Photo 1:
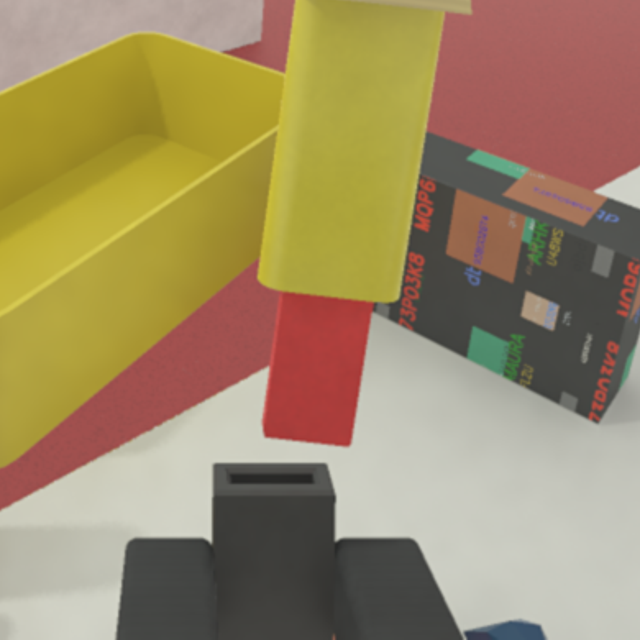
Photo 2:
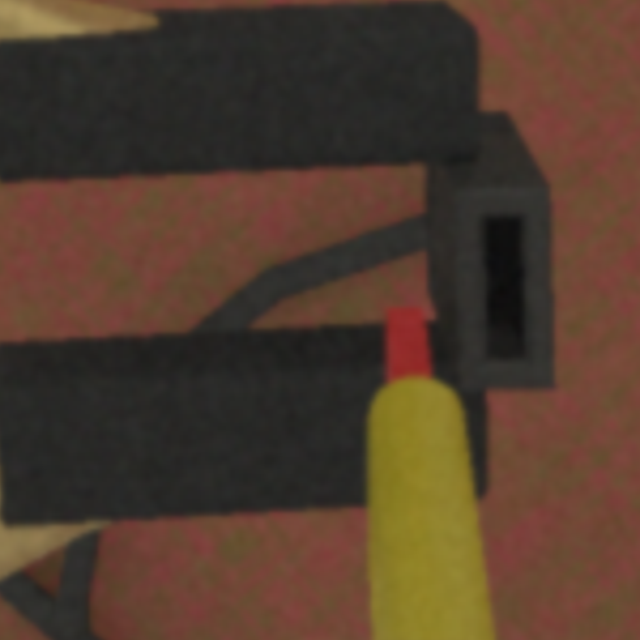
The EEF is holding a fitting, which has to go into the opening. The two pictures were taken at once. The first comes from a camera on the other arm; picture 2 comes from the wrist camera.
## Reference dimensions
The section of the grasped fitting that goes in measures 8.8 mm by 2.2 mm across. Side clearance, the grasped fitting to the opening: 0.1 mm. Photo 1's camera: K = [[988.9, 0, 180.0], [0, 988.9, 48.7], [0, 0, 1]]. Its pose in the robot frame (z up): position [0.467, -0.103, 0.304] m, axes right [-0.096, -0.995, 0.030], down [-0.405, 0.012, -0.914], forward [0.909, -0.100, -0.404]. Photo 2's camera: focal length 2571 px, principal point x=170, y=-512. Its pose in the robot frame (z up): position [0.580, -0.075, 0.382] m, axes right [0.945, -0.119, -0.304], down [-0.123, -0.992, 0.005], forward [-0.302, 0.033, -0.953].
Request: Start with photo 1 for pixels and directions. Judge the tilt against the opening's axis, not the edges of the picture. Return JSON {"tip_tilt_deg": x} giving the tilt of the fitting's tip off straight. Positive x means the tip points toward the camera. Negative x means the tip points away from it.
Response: {"tip_tilt_deg": -2}
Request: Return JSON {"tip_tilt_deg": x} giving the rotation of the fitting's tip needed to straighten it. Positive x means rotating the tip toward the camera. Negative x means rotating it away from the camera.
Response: {"tip_tilt_deg": 2}
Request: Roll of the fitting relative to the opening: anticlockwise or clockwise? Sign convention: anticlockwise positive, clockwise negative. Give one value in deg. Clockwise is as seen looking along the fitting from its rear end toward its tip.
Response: -1
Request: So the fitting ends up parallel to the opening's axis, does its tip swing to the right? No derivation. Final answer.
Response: Yes
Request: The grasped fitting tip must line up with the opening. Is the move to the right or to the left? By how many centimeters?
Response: Left, 0.3 cm
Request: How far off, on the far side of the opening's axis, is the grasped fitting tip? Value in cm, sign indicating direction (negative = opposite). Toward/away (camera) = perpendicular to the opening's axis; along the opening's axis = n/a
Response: -0.7
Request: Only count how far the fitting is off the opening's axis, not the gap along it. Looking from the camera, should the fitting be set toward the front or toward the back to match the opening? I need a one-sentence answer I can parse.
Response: It should be set toward the back.
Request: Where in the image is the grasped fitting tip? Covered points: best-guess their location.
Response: x=305, y=437
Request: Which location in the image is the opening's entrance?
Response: x=272, y=475
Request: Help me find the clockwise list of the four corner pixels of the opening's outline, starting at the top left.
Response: x=229, y=469, x=312, y=469, x=316, y=482, x=231, y=482
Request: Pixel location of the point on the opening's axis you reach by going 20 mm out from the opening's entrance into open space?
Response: x=274, y=297
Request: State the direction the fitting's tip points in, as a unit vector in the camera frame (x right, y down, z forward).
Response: [-0.12, 0.98, 0.16]
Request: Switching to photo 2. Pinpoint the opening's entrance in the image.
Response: x=505, y=291
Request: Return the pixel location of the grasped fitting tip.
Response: x=404, y=373
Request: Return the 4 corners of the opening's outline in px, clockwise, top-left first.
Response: x=484, y=219, x=523, y=219, x=526, y=362, x=488, y=363
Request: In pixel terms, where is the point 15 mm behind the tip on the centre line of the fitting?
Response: x=415, y=491
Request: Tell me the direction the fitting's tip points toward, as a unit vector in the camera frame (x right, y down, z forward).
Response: [0.05, -0.09, 1.00]
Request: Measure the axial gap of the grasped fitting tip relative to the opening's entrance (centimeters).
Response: 0.8 cm
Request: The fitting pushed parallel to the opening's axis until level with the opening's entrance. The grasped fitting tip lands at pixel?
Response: x=394, y=333
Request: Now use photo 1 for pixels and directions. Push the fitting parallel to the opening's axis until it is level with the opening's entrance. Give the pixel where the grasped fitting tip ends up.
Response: x=304, y=514
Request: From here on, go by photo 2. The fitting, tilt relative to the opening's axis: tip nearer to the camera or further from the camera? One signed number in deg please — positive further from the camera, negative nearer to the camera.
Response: -6
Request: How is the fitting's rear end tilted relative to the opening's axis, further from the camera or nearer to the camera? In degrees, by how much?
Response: Further, 6 degrees
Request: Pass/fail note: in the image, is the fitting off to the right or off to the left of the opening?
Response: Off to the left
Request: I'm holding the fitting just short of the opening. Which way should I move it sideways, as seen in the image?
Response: Right.
